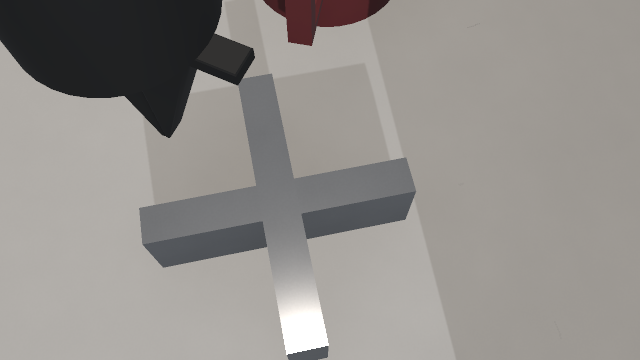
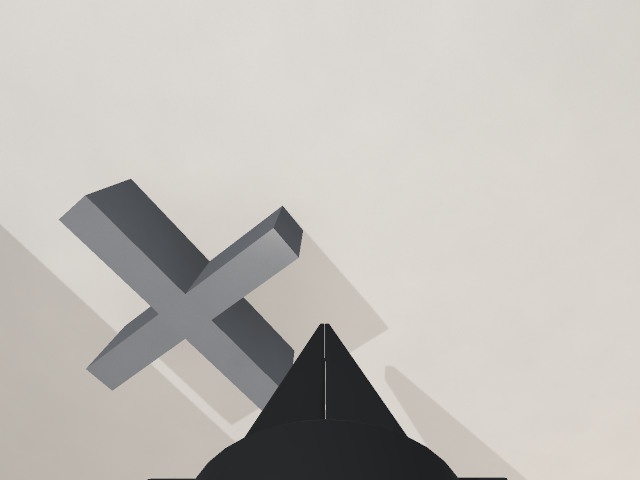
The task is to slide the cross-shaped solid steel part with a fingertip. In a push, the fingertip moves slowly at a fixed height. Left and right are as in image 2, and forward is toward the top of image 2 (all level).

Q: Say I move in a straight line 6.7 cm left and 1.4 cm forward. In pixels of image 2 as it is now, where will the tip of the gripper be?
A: (174, 305)

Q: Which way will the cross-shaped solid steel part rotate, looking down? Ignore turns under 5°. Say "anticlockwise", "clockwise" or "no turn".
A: no turn

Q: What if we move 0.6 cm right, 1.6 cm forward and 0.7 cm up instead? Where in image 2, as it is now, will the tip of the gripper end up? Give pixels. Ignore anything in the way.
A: (339, 310)
